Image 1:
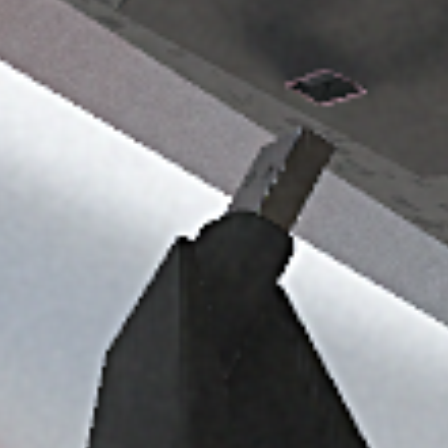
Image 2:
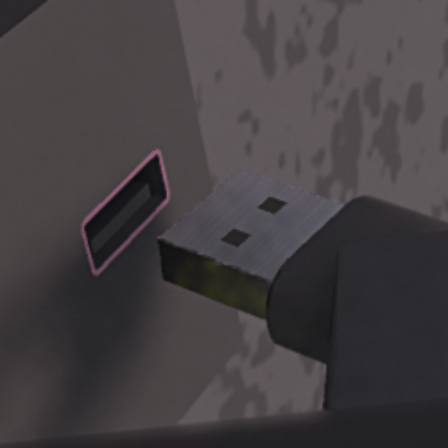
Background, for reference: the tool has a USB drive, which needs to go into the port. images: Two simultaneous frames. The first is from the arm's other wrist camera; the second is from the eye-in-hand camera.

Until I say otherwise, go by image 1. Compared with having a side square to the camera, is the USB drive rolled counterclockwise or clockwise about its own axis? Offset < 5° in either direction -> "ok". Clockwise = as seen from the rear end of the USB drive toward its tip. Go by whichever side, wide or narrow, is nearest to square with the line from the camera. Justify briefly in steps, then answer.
Across its tip, its midline runs from (282, 135) to (314, 157)
Square to the camera, that would run from (281, 136) to (315, 155)
So it's rolled about 16° clockwise
=> Clockwise
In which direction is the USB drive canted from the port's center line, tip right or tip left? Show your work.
Tip at (298, 146)
20 mm back along its center line: (215, 293)
If it were straight, that would be at (226, 304)
The difference has a component of 13.6 px left
At about 9.08 px/mm, that's 13.6 / 9.08 = 1.5 mm
Its rear end leans asin(1.5 / 20) = 4° that way, so its tip points right
=> Right
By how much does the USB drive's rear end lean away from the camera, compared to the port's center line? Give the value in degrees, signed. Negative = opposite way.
-9
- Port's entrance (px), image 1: (324, 88)
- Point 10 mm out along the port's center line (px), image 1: (289, 164)
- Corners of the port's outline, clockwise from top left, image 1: (288, 86), (328, 70), (364, 90), (321, 104)
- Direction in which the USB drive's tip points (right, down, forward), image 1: [0.50, -0.82, 0.27]
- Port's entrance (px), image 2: (126, 210)
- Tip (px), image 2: (200, 222)
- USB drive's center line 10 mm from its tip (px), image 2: (298, 259)
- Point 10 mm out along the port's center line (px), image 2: (225, 227)
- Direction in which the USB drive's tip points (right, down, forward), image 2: [-0.84, -0.34, 0.42]
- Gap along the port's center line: 7.6 mm
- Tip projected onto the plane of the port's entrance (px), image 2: (126, 210)
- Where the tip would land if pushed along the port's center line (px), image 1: (325, 88)
